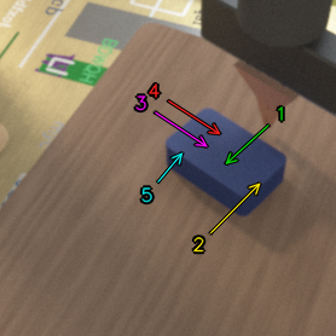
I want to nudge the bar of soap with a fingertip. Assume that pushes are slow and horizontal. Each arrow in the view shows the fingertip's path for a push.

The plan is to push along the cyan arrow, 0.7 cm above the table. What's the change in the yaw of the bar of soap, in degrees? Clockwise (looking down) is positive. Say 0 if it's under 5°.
16
